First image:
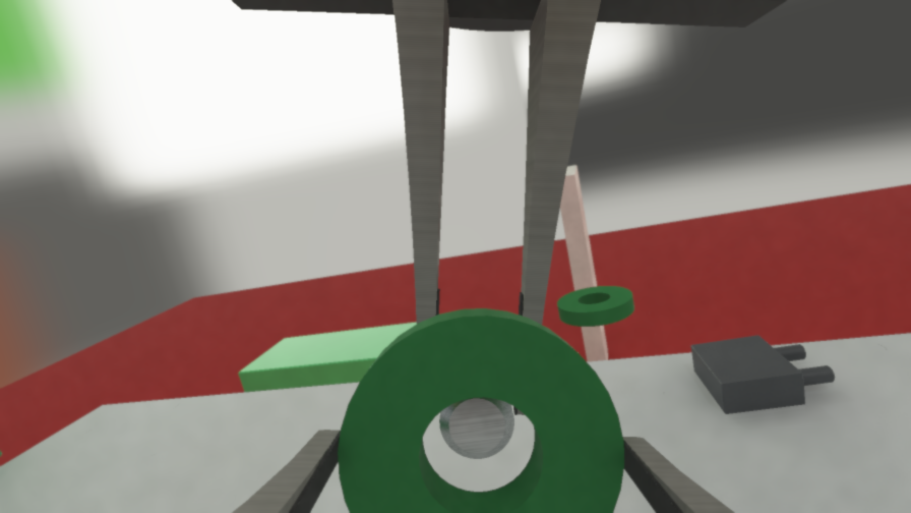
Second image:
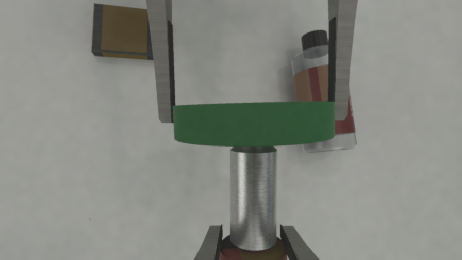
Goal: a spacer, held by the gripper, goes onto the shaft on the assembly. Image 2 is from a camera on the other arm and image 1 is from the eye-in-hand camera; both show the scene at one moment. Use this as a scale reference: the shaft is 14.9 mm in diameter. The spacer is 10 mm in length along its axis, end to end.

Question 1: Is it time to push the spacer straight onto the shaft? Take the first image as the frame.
Yes. It's lined up and straight, so slide it straight on.
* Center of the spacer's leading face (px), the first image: (478, 436)
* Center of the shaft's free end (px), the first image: (476, 426)
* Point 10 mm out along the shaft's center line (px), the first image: (477, 447)
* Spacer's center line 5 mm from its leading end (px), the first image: (479, 447)
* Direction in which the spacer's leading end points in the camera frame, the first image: [0.00, -0.03, 1.00]
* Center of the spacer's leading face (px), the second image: (252, 135)
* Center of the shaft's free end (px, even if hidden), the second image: (253, 143)
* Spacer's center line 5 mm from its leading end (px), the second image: (252, 120)
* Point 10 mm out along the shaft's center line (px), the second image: (253, 111)
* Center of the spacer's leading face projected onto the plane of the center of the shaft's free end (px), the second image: (252, 143)
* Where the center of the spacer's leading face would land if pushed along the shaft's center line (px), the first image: (478, 431)
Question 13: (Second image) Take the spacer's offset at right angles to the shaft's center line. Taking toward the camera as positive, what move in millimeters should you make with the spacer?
1.1 mm
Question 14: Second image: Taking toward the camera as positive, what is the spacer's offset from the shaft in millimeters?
-1.1 mm
